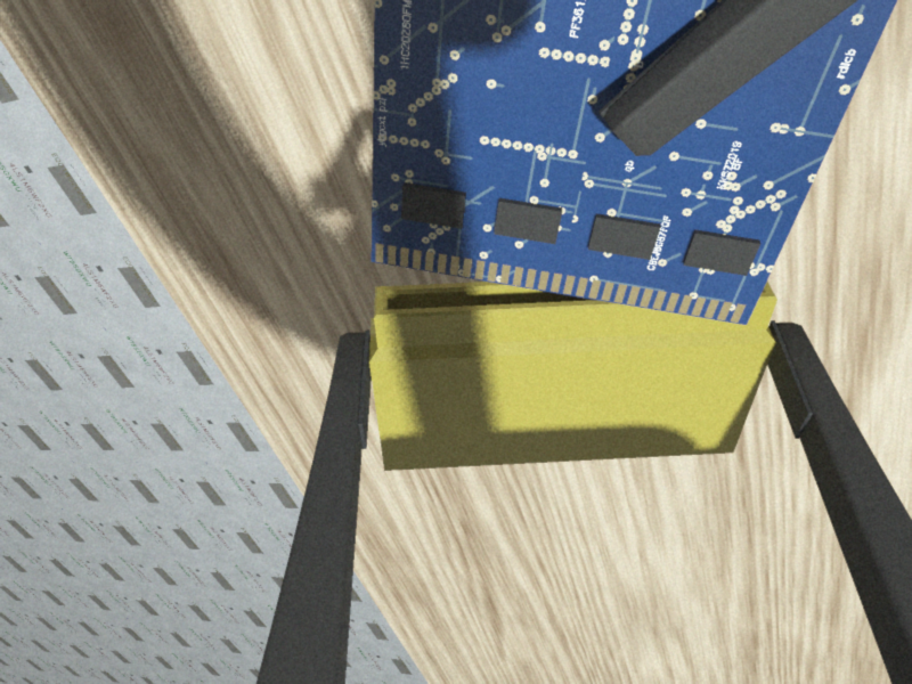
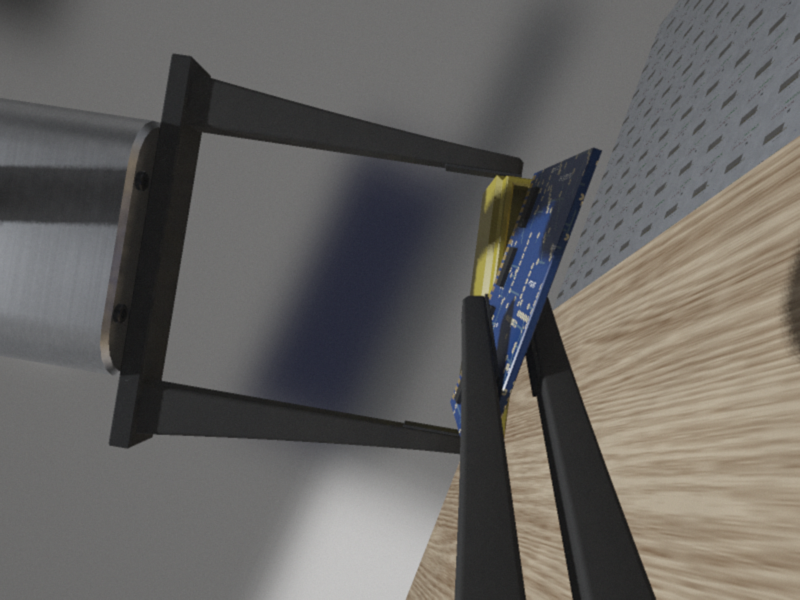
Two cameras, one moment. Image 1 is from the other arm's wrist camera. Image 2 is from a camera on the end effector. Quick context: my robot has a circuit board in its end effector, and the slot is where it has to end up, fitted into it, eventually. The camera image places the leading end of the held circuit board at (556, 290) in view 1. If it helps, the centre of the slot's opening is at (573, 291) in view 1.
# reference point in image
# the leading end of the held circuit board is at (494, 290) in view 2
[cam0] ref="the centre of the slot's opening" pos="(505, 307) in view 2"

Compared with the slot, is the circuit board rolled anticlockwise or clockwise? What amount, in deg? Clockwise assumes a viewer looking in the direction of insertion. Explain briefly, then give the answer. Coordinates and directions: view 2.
Across its leading end, its midline runs from (454, 399) to (535, 178)
Matched to the slot, that would run from (478, 404) to (511, 172)
So it's rolled about 12° clockwise
Answer: clockwise, 12 degrees

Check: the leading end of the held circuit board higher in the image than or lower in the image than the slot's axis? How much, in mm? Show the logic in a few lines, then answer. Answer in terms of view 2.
Leading end at (494, 290), slot at (505, 307)
Gap along the axis ≈ 3.7 mm
Pushed straight in, it lands at (492, 290)
Its miss has a component of 16.6 px toward the top of the picture
Scale that way ≈ 4.01 px/mm
Offset = 16.6 / 4.01 = 4.1 mm
Answer: higher, 4.1 mm

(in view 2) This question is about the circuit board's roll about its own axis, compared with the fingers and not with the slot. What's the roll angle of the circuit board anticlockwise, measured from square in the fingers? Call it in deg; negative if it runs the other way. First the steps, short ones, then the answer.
Across its leading end, its midline runs from (454, 399) to (535, 178)
Square in the fingers, that would run from (495, 405) to (493, 171)
So it's rolled about 21° clockwise
Answer: -21

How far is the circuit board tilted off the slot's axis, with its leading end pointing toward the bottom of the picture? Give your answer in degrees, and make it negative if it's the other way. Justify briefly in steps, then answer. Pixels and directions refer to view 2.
Leading end at (494, 290)
50 mm back along its center line: (534, 315)
If it were straight, that would be at (535, 285)
The difference has a component of 30.0 px toward the bottom of the picture
At about 5.85 px/mm, that's 30.0 / 5.85 = 5.1 mm
Its tail end leans asin(5.1 / 50) = 6° that way, so its leading end points toward the top of the picture
Answer: -6
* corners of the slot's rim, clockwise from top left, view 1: (386, 292), (754, 275), (761, 290), (386, 307)
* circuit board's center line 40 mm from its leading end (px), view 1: (613, 39)
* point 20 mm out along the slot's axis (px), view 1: (585, 188)
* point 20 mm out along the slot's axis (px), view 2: (520, 308)
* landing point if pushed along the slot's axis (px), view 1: (554, 308)

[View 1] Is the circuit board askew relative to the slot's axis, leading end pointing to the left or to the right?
left

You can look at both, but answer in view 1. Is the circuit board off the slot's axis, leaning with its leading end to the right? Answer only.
no

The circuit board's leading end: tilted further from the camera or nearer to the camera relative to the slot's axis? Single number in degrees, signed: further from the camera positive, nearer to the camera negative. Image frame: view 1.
-2

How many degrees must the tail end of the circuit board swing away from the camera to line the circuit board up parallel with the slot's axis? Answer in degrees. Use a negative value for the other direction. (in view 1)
-2
